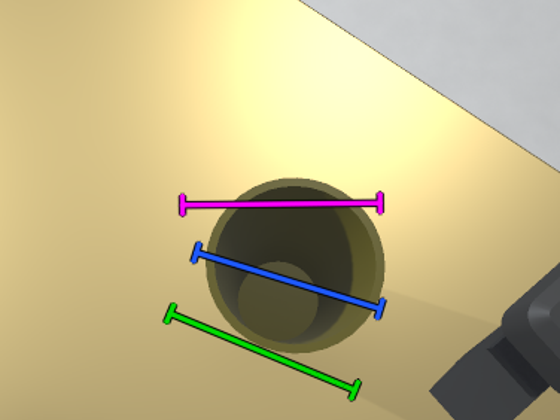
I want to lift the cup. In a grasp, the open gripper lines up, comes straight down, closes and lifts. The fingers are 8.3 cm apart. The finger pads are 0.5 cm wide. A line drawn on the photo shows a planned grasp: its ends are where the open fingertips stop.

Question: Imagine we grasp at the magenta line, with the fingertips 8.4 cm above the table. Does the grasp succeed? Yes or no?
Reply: No
